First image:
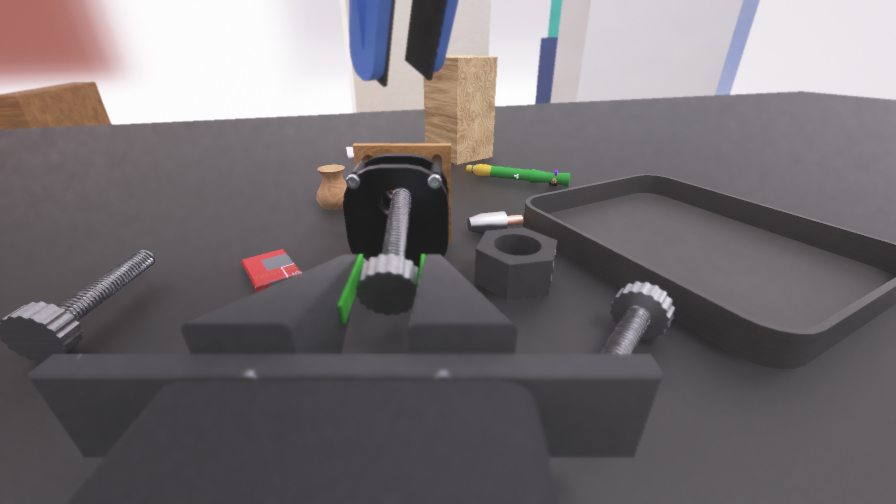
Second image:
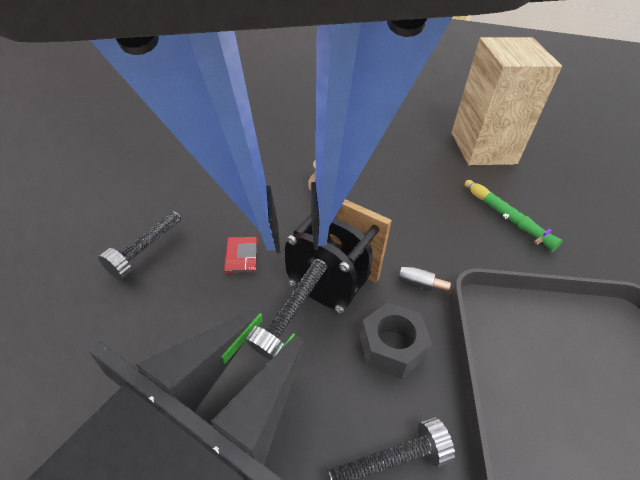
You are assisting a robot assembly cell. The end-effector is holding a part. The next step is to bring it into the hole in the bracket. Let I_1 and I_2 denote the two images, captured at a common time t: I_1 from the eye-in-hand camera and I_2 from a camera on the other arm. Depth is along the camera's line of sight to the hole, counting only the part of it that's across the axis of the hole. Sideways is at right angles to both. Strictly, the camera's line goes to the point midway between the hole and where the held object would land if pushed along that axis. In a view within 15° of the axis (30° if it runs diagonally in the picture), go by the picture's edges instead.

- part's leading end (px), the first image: (401, 196)
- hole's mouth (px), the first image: (392, 202)
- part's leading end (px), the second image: (321, 263)
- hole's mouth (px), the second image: (315, 262)
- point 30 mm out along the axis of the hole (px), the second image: (282, 300)
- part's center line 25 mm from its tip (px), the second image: (295, 301)
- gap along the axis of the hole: 0.9 mm
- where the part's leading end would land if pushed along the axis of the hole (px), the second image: (322, 262)
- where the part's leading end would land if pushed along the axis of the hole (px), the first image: (401, 195)
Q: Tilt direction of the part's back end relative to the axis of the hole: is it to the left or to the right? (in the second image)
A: right
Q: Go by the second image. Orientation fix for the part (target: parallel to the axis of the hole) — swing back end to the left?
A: yes
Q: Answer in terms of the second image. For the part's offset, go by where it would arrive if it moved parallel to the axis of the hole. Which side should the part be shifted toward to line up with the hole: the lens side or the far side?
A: the far side
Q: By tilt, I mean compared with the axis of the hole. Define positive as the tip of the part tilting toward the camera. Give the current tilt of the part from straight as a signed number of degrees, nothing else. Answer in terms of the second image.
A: 11.1
